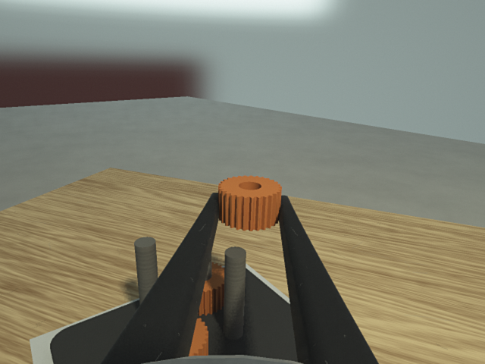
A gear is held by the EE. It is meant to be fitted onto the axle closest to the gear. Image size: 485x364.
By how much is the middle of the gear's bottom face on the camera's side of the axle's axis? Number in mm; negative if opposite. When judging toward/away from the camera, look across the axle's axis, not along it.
-7.9
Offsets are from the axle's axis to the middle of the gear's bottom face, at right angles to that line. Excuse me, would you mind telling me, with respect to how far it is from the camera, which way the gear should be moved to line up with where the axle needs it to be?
Nearer the camera
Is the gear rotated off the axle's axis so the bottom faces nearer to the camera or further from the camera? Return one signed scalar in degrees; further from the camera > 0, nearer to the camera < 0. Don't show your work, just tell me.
0
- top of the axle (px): (235, 252)
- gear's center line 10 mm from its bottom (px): (249, 196)
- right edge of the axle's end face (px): (246, 252)
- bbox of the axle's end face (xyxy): [224, 246, 246, 258]
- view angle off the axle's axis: 58 deg
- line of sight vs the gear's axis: 64 deg
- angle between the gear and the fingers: 90 deg
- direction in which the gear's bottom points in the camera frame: [-0.03, 0.94, 0.34]
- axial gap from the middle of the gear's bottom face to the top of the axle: 14.5 mm
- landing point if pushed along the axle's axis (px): (247, 243)
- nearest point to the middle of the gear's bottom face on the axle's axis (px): (236, 224)
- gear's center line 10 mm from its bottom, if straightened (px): (249, 196)
